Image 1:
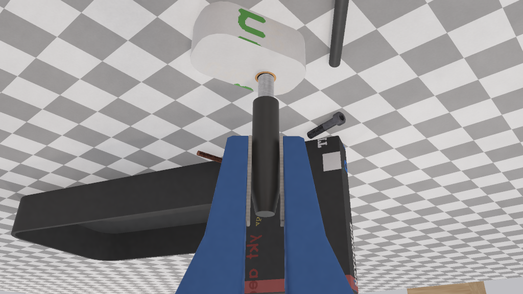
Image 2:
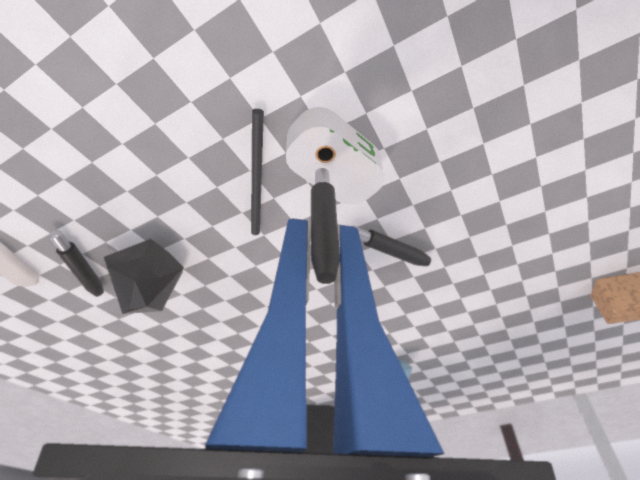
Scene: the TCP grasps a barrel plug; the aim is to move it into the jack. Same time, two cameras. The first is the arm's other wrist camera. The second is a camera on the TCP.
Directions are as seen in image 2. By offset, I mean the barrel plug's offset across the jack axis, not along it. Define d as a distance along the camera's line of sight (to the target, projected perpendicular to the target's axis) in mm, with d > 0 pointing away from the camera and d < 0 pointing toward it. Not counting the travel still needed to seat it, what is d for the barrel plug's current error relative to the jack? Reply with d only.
5.4
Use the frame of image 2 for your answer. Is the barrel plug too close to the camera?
No.
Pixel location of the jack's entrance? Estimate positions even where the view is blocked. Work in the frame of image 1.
[265, 77]
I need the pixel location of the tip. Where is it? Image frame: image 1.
[266, 76]
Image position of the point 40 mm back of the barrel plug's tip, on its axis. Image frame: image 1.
[265, 183]
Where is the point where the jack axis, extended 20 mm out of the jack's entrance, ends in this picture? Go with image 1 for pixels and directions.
[265, 125]
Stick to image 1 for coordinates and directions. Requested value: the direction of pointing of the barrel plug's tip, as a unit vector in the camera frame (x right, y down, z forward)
[0.01, -0.89, 0.45]
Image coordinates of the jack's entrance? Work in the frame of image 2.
[325, 154]
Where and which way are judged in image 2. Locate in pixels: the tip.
[322, 172]
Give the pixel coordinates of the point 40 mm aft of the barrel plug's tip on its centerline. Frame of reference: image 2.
[325, 252]
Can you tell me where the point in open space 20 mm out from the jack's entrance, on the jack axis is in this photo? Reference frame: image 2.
[327, 189]
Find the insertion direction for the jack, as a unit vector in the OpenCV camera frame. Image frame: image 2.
[-0.02, -0.73, 0.68]
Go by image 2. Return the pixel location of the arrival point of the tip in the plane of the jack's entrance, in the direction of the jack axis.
[321, 166]
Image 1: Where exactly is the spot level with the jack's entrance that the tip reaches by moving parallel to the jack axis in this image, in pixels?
[266, 68]
